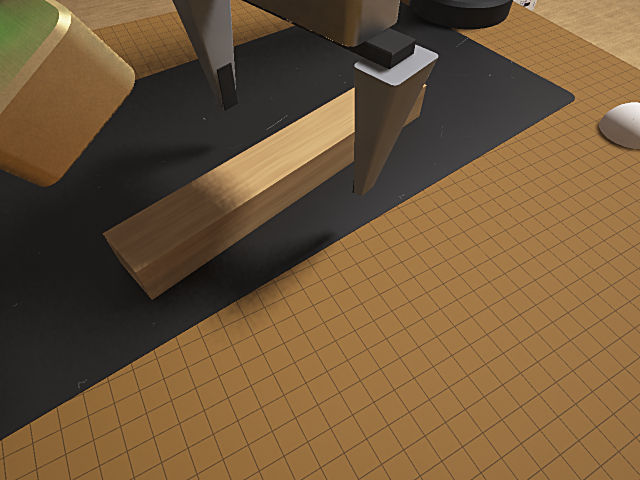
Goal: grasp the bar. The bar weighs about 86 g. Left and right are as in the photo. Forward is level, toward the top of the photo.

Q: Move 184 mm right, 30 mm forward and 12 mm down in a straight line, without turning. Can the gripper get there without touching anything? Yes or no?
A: No
